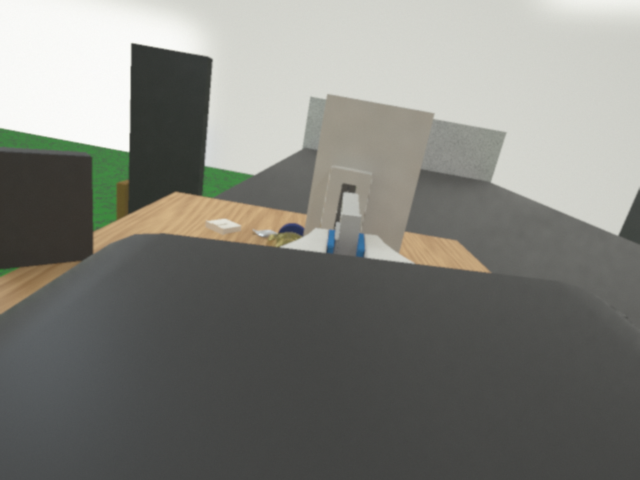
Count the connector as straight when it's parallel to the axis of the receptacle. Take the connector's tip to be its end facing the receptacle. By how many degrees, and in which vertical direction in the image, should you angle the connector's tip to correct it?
5° down
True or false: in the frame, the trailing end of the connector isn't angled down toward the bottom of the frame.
False
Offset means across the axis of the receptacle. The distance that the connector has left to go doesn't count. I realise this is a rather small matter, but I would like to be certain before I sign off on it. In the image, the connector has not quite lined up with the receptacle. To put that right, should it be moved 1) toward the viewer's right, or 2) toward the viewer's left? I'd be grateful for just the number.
2
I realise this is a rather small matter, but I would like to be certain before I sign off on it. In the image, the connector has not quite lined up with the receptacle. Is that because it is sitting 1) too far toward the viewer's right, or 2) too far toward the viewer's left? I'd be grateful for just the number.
1
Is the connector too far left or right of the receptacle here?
right
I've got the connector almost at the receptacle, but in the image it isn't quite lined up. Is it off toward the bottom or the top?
bottom
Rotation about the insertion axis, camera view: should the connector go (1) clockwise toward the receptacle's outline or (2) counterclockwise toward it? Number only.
1
